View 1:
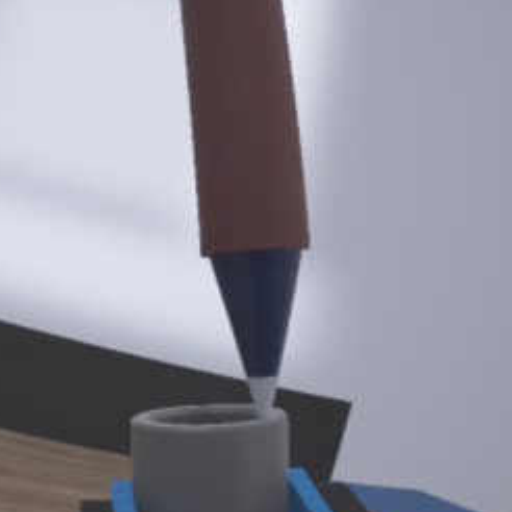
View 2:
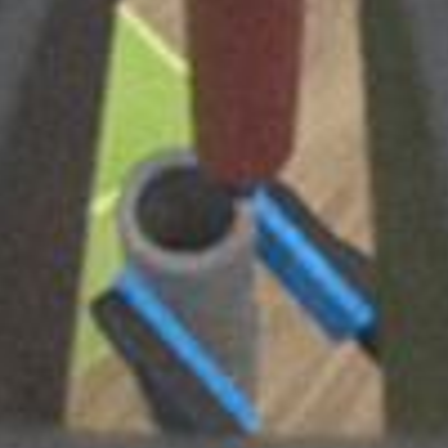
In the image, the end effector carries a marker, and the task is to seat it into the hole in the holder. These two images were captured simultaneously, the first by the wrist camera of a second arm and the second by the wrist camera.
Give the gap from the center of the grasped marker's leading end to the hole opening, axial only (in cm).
0.02
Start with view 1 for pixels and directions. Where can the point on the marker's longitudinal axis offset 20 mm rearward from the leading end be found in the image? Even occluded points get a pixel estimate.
(254, 234)
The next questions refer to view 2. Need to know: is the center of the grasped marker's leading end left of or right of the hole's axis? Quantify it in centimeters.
0.71 cm right
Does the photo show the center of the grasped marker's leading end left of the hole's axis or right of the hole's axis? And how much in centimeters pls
0.71 cm right
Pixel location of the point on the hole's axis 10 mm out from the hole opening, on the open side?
(184, 168)
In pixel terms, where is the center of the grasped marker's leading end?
(243, 205)
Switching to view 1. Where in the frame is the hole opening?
(209, 415)
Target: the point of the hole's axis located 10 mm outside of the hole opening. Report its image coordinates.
(207, 328)
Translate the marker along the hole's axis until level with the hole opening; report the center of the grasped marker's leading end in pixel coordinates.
(264, 417)
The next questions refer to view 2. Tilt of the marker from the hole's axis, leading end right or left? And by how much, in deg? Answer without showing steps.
1° right
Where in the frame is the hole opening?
(186, 205)
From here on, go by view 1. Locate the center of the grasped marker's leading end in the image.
(264, 416)
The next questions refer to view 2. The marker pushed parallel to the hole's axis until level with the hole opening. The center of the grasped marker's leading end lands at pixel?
(243, 205)
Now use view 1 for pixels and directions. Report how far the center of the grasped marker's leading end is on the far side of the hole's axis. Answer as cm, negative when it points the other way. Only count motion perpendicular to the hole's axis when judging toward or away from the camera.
-0.36
